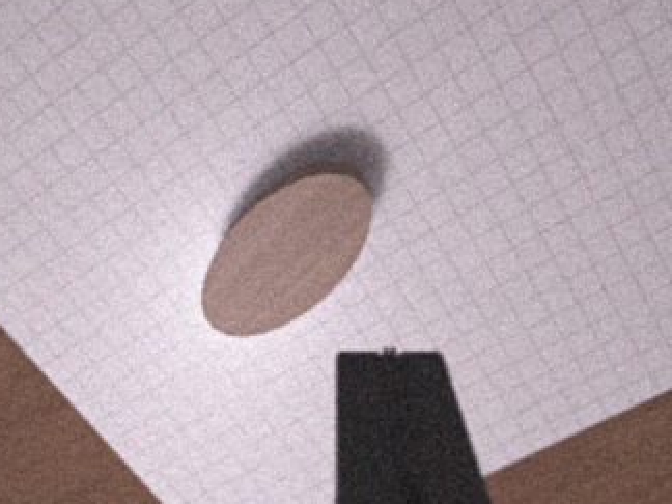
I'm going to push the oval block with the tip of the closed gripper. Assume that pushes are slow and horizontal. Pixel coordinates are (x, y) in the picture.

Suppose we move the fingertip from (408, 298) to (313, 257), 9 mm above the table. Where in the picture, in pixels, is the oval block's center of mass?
(286, 249)

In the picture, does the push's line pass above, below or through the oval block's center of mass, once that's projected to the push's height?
Through it

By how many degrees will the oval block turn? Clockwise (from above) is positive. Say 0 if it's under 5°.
0
